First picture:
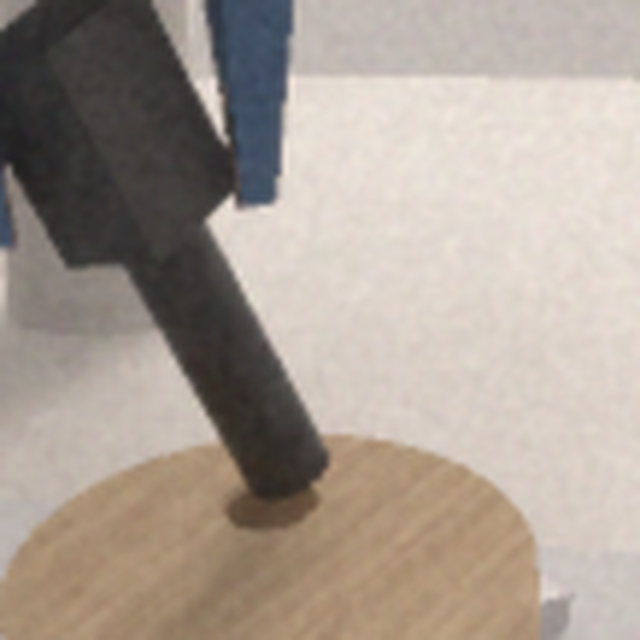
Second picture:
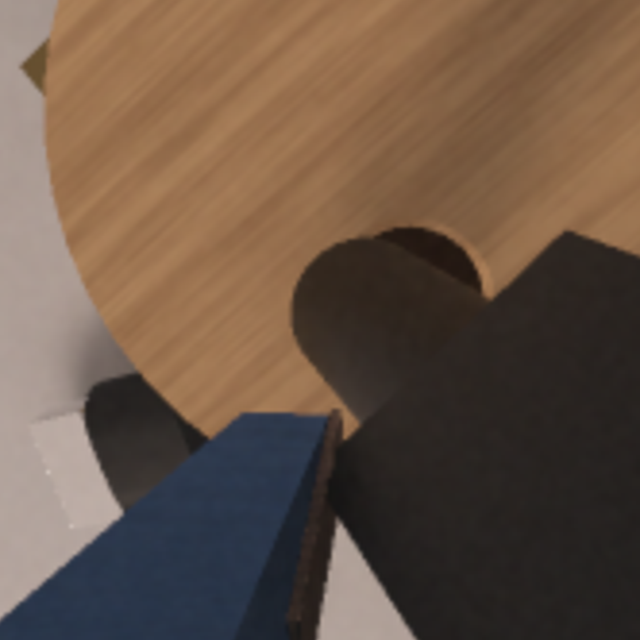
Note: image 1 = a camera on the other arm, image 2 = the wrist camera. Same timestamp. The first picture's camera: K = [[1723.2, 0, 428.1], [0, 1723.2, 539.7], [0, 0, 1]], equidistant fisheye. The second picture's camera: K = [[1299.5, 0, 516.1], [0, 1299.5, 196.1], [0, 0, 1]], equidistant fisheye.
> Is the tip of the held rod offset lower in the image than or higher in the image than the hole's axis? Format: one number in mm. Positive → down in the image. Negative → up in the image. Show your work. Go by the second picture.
Leading end at [363, 311], hole at [410, 300]
Gap along the axis ≈ 6.0 mm
Pushed straight in, it lands at [369, 300]
Its miss has a component of 0.8 px down in the image
Scale that way ≈ 8.09 px/mm
Offset = 0.8 / 8.09 = 0.1 mm
Answer: +0.1

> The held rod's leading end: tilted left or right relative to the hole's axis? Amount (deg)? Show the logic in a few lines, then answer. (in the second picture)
Leading end at [363, 311]
50 mm back along its center line: [505, 431]
If it were straight, that would be at [291, 442]
The difference has a component of 211.2 px right
At about 12.47 px/mm, that's 211.2 / 12.47 = 16.9 mm
Its rear end leans asin(16.9 / 50) = 20° that way, so its leading end points left
Answer: left, 20°

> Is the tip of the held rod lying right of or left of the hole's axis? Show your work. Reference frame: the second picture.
Leading end at [363, 311], hole at [410, 300]
Gap along the axis ≈ 6.0 mm
Pushed straight in, it lands at [369, 300]
Its miss has a component of 41.1 px left
Scale that way ≈ 8.22 px/mm
Offset = 41.1 / 8.22 = 5.0 mm
Answer: left
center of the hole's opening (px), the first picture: [268, 503]
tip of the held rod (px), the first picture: [290, 472]
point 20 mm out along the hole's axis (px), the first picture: [258, 413]
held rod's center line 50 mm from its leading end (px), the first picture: [177, 266]
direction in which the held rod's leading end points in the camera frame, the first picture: [0.37, 0.73, 0.58]
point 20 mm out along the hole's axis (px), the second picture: [395, 338]
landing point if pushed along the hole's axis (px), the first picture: [292, 498]

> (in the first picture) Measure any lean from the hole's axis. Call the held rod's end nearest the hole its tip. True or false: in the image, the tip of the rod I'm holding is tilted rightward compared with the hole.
True

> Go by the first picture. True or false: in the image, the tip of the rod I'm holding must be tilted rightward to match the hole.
False
